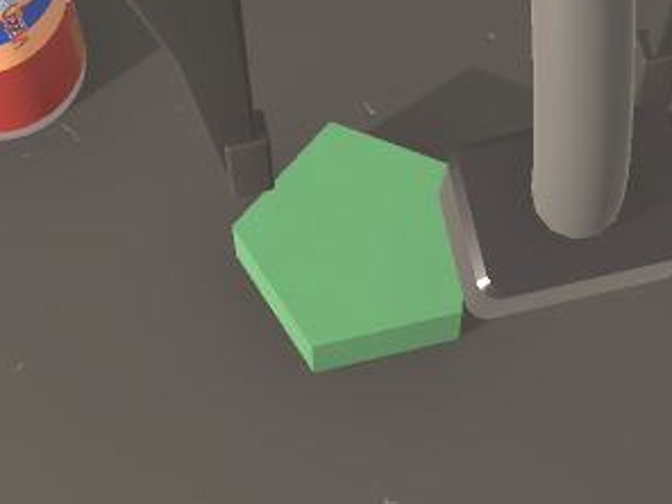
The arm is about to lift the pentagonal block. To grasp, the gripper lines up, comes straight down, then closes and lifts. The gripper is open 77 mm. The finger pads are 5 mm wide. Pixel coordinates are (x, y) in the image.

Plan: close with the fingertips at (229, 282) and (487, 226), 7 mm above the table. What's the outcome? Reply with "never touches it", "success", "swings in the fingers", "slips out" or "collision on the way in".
success
